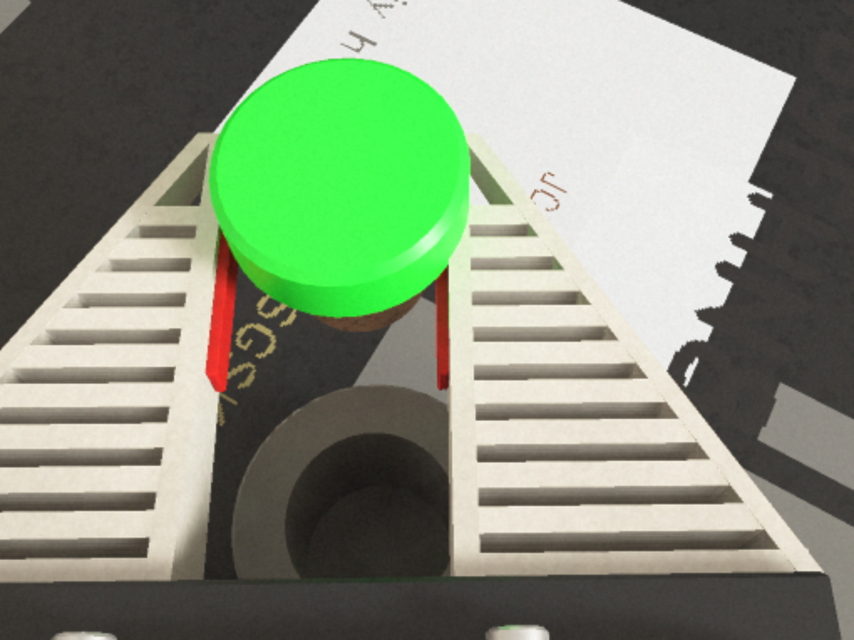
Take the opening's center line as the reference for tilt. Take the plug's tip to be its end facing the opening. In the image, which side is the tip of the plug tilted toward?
Right
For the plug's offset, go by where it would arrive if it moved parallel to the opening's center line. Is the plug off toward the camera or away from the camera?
away from the camera
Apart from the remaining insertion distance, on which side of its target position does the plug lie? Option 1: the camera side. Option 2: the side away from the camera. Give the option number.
2
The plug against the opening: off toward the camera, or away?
away
